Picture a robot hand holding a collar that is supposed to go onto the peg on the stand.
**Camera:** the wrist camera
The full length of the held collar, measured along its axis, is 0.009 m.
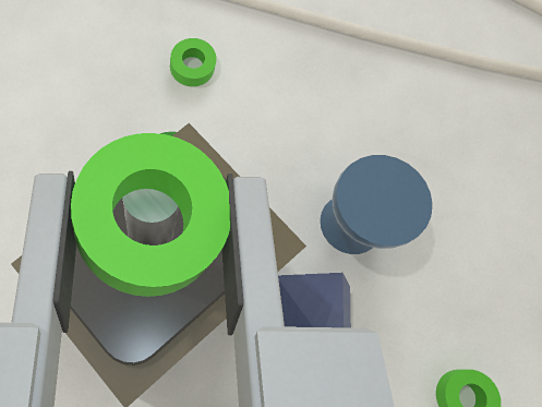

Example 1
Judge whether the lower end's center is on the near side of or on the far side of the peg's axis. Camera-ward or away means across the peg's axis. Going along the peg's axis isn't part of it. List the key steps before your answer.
Lower end at (147, 223), peg at (151, 194)
Gap along the axis ≈ 8.1 mm
Pushed straight on, it lands at (147, 235)
Its miss has a component of 41.0 px to the near side
Scale that way ≈ 5.38 px/mm
Offset = 41.0 / 5.38 = 7.6 mm
Answer: near side

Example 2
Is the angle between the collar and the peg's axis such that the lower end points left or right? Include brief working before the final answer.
Lower end at (147, 223)
10 mm back along its center line: (153, 203)
If it were straight, that would be at (147, 205)
The difference has a component of 5.8 px right
At about 6.85 px/mm, that's 5.8 / 6.85 = 0.8 mm
Its top leans asin(0.8 / 10) = 5° that way, so its lower end points left
Answer: left

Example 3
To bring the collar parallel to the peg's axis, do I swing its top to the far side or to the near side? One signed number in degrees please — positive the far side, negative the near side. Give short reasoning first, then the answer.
Lower end at (147, 223)
10 mm back along its center line: (153, 203)
If it were straight, that would be at (147, 205)
The difference has a component of 1.7 px to the far side
At about 6.56 px/mm, that's 1.7 / 6.56 = 0.3 mm
Its top leans asin(0.3 / 10) = 2° that way, so its lower end points to the near side
Answer: -2
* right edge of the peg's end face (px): (180, 194)
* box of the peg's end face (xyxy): [122, 167, 180, 222]
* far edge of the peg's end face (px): (151, 166)
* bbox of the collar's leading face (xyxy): [73, 155, 219, 296]
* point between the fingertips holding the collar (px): (150, 192)
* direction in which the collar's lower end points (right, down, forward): [-0.09, 0.32, 0.94]
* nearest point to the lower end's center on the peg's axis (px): (151, 179)
